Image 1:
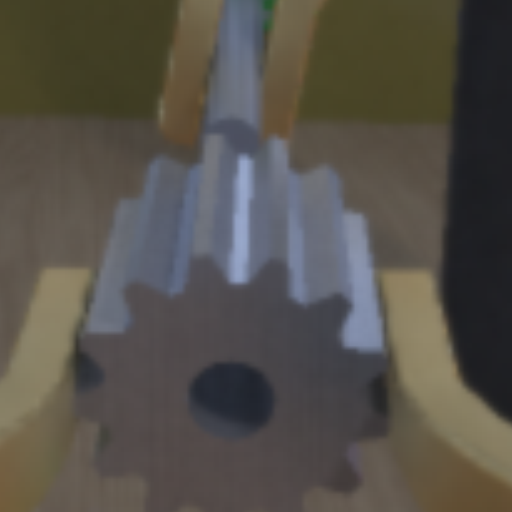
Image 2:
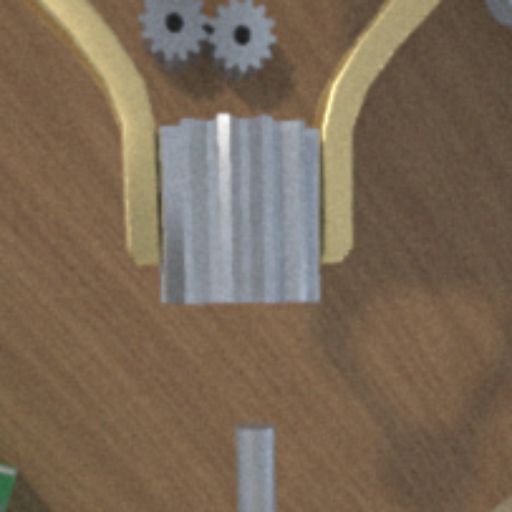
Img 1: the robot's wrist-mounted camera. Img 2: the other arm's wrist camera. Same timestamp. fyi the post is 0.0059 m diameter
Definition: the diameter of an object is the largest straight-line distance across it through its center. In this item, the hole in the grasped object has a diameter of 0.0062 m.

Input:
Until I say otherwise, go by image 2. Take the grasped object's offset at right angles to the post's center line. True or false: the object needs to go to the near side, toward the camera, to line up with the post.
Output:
True

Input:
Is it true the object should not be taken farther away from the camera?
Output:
Yes

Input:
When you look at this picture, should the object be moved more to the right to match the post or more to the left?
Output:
right
